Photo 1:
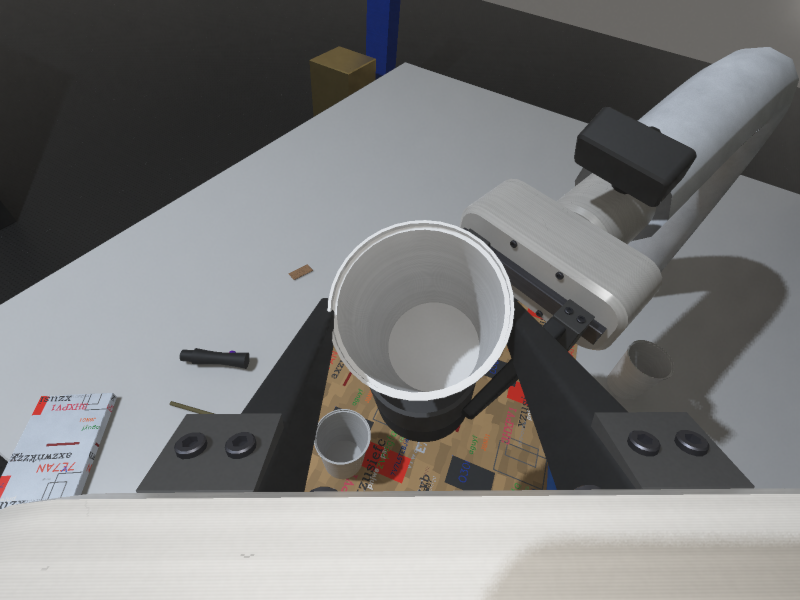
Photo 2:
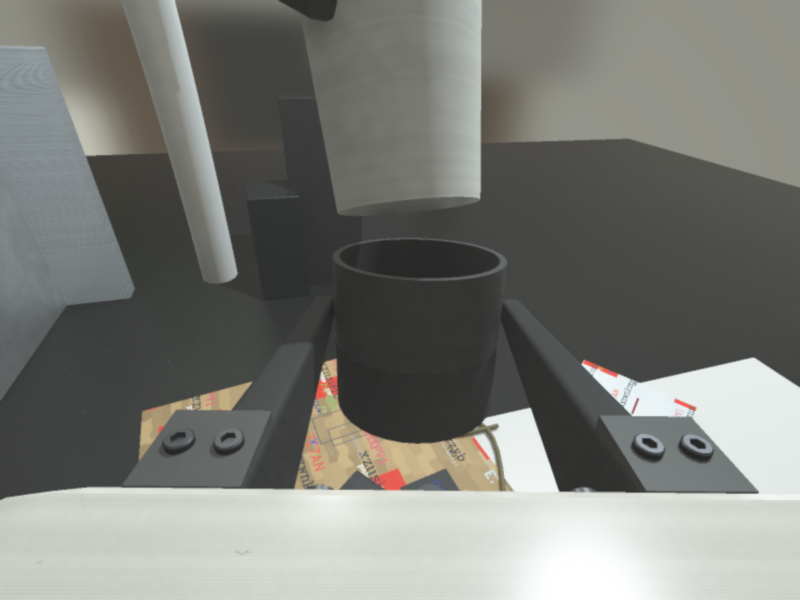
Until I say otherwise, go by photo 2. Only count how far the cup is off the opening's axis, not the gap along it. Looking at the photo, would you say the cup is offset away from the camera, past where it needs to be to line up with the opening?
No
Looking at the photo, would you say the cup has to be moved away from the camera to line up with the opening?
Yes
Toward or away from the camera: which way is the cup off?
Toward the camera
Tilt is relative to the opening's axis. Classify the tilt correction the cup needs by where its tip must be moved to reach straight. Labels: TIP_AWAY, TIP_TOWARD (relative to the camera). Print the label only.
TIP_AWAY
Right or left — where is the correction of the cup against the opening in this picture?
Right
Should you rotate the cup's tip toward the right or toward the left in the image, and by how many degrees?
Toward the left, 7°
